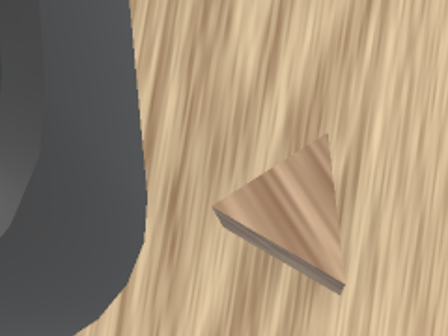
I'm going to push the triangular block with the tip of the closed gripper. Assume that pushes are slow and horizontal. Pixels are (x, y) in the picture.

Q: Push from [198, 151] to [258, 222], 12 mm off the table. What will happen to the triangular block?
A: It slides, and turns counterclockwise by about 45° (seen from above).
